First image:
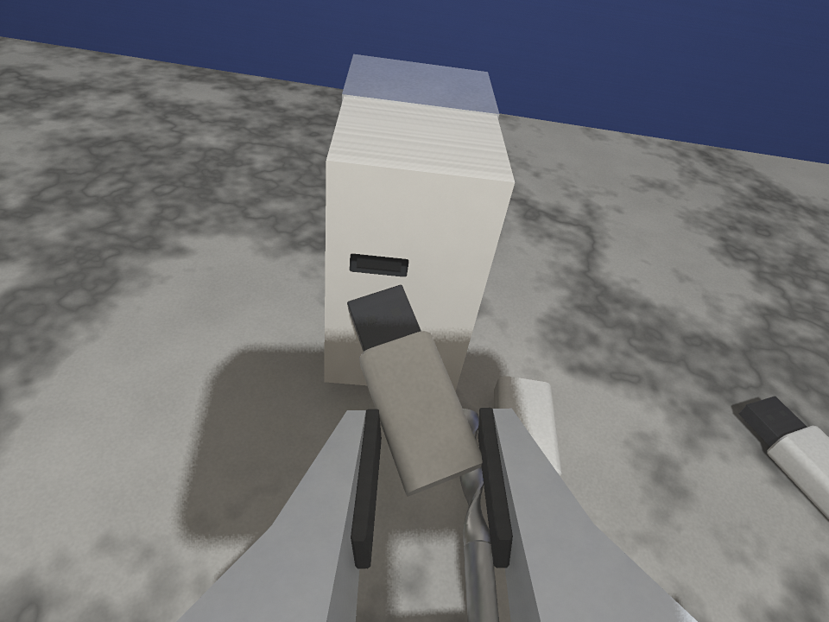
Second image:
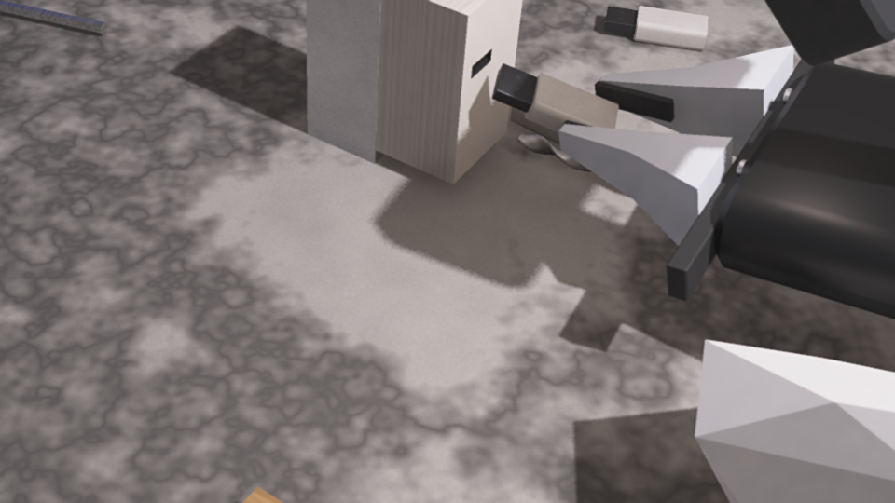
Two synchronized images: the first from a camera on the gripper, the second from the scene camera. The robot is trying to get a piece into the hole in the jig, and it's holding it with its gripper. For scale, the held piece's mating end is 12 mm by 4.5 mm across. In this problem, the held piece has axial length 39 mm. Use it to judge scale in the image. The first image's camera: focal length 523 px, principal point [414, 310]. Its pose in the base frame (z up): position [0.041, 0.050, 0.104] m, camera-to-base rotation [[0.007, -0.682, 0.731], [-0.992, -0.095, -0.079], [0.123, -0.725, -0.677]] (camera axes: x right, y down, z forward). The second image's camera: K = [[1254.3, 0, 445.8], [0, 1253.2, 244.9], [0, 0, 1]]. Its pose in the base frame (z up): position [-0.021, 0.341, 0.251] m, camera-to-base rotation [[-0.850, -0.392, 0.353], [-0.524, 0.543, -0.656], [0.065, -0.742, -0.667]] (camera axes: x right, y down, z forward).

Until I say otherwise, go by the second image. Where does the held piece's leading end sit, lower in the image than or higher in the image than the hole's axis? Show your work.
Tip at [497, 80], hole at [481, 63]
Gap along the axis ≈ 6.2 mm
Pushed straight in, it lands at [480, 73]
Its miss has a component of 9.9 px toward the bottom of the picture
Scale that way ≈ 3.25 px/mm
Offset = 9.9 / 3.25 = 3.0 mm
Answer: lower
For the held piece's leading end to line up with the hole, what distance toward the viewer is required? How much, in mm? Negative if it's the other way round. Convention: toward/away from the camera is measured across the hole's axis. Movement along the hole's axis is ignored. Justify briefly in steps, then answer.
The second image: tip at [497, 80], hole at [481, 63]
The first image: tip at [374, 297], hole at [378, 265]
Let g be the gap along the axis, d the offset away from the second image's camera, and s the offset downward in the second image
s ≈ 3.0 mm
In the second image it looks 6.4 mm out along the axis: 0.92 g + 0.38 d = 6.4
In the first image it looks -0.3 mm across the axis (right is positive): 0.8 d - 0.6 s = -0.3
Solving: g = 6.2 mm, d = 1.9 mm
Answer: 1.9
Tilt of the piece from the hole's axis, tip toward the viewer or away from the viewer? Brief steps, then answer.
If it were straight, the piece would be seen about 68° from end-on
It's seen about 99° from end-on
Its back end leans 99 - 68 = 31° away from the viewer, so its tip points toward the viewer
Answer: toward
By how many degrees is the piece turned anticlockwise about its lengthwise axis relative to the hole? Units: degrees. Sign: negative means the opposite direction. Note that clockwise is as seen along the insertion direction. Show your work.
Across its tip, its midline runs from [493, 94] to [500, 66]
Matched to the hole, that would run from [495, 92] to [499, 68]
So it's rolled about 9° anticlockwise
Answer: 9
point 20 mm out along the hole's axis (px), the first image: [372, 332]
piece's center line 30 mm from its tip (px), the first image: [427, 432]
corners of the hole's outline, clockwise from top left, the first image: [350, 253], [409, 259], [406, 277], [349, 271]
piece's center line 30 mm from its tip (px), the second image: [584, 116]
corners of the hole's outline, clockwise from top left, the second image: [471, 66], [492, 48], [490, 61], [470, 79]
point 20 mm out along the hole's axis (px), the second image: [538, 86]
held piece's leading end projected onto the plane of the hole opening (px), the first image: [376, 278]
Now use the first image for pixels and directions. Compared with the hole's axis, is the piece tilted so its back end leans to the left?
no
